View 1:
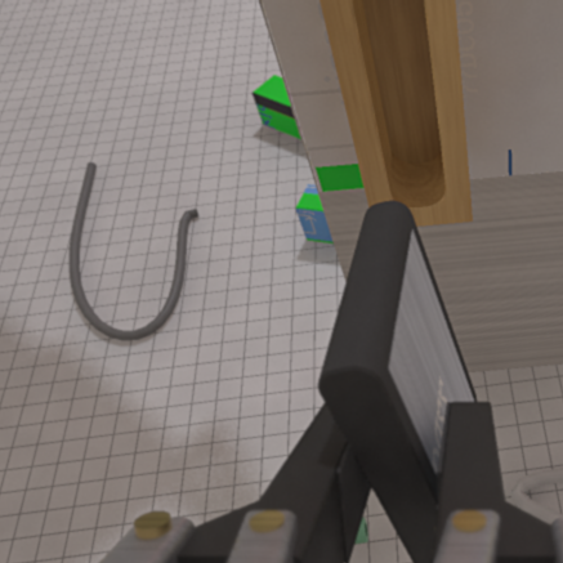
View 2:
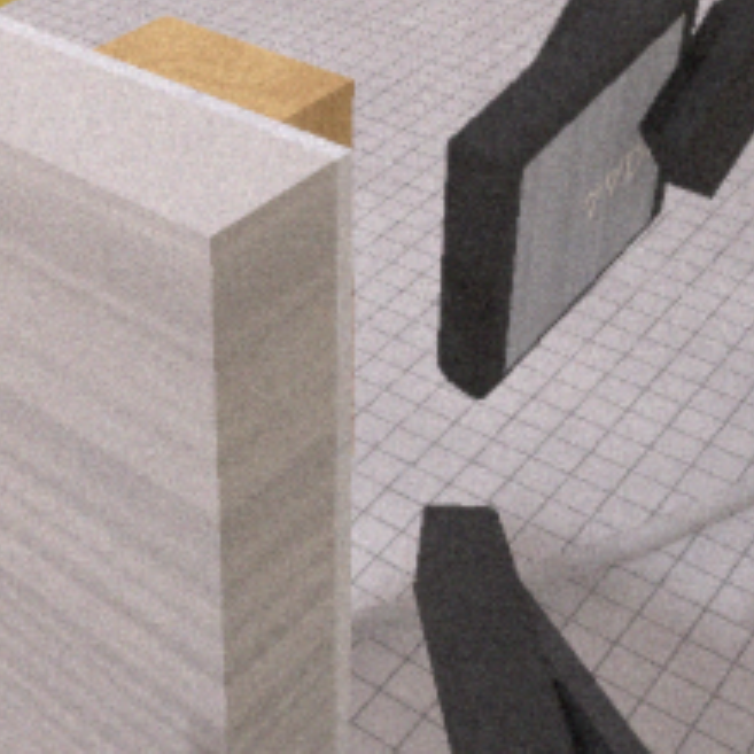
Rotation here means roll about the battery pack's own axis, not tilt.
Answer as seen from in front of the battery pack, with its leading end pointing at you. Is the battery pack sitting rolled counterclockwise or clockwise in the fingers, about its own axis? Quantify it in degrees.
Clockwise, 14 deg
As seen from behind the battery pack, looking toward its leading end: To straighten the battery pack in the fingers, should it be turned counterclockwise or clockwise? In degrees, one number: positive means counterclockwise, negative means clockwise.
-14
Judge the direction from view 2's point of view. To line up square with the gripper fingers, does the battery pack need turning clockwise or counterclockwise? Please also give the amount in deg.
Counterclockwise, 14 deg
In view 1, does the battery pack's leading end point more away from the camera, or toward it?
Away
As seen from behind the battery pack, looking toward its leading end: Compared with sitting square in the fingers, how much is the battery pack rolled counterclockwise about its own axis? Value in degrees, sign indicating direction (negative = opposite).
14
